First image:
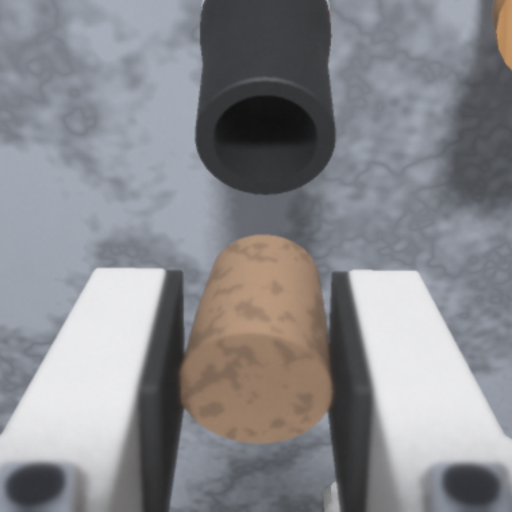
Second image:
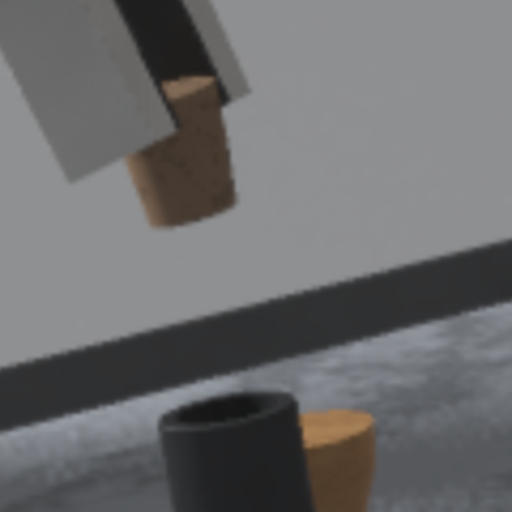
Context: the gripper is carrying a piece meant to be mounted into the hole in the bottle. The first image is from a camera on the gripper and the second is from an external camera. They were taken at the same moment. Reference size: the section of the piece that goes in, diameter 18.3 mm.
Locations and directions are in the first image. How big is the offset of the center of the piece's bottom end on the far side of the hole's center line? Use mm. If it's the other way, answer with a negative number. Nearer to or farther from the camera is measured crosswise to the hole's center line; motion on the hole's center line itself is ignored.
-0.1
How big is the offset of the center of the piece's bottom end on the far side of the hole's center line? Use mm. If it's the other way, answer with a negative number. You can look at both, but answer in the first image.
-0.1
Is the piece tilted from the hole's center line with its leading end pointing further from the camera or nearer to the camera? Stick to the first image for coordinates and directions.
Further
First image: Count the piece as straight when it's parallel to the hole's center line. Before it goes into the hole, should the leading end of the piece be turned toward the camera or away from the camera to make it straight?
toward
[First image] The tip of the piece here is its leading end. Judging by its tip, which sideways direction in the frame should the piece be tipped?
Left
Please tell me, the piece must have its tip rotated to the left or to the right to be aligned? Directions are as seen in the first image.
To the left.
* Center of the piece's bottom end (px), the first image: (265, 278)
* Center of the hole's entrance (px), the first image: (265, 140)
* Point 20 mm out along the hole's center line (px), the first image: (265, 210)
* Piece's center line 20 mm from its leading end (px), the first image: (256, 377)
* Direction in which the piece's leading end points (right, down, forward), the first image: [0.04, -0.55, 0.83]
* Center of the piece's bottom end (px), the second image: (193, 214)
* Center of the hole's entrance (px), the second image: (226, 409)
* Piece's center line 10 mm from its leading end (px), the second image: (179, 160)
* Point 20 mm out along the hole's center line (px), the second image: (208, 301)
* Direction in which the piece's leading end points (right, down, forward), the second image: [0.29, 0.91, 0.28]
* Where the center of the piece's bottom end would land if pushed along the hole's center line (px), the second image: (226, 409)
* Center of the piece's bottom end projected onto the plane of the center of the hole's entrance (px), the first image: (265, 139)
